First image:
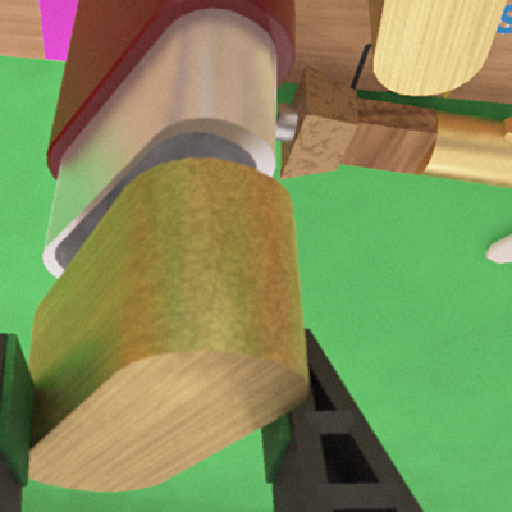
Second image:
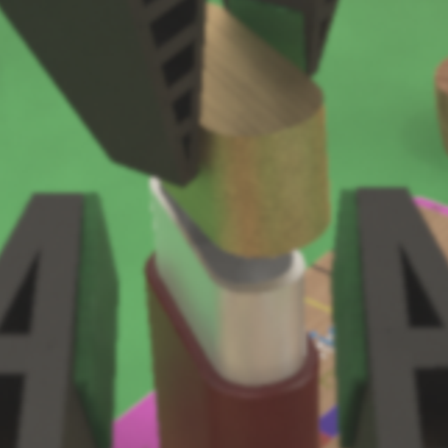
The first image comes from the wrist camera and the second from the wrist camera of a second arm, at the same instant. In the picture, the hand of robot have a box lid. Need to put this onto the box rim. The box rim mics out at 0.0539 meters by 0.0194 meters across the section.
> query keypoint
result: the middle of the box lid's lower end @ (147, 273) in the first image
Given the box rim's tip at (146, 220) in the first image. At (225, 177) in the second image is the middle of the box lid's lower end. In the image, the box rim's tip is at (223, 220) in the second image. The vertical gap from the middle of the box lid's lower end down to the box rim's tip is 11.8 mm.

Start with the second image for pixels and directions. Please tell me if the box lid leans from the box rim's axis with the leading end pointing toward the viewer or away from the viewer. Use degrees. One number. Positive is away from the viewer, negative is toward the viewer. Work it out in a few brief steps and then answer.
Leading end at (225, 177)
20 mm back along its center line: (216, 92)
If it were straight, that would be at (221, 89)
The difference has a component of 2.1 px toward the viewer
At about 2.37 px/mm, that's 2.1 / 2.37 = 0.9 mm
Its back end leans asin(0.9 / 20) = 3° that way, so its leading end points away from the viewer
So: 3

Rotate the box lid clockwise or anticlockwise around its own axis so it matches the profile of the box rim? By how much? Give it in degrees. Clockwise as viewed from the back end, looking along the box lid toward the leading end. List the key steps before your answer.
Across its leading end, its midline runs from (171, 197) to (277, 158)
Matched to the box rim, that would run from (169, 194) to (280, 161)
So it's rolled about 6° anticlockwise
So: 6° clockwise

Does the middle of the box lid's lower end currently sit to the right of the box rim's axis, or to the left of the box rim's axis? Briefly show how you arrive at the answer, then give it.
Leading end at (225, 177), box rim at (223, 220)
Gap along the axis ≈ 11.8 mm
Pushed straight on, it lands at (227, 226)
Its miss has a component of 4.1 px to the right
Scale that way ≈ 4.82 px/mm
Offset = 4.1 / 4.82 = 0.9 mm
So: right

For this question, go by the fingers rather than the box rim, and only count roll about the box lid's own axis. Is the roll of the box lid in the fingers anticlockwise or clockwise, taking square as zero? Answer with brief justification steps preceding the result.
Across its leading end, its midline runs from (171, 197) to (277, 158)
Square in the fingers, that would run from (189, 208) to (259, 148)
So it's rolled about 27° clockwise
So: clockwise

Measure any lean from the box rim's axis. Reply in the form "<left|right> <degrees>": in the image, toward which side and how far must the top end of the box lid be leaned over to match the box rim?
right 3

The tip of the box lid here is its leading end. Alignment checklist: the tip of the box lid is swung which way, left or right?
right

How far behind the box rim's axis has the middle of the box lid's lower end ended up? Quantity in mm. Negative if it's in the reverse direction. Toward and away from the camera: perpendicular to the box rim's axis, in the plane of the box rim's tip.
-2.4

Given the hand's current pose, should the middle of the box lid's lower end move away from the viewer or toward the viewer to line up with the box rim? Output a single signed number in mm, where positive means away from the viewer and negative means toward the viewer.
2.4

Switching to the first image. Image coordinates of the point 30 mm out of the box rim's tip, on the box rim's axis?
(127, 385)

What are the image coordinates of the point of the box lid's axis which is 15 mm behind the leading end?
(145, 360)

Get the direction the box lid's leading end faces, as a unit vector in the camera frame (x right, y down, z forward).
[0.02, -0.87, 0.49]

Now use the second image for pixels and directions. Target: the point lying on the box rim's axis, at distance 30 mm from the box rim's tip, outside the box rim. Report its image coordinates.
(217, 92)

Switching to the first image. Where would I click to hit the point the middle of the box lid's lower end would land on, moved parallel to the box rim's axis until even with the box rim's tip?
(154, 212)
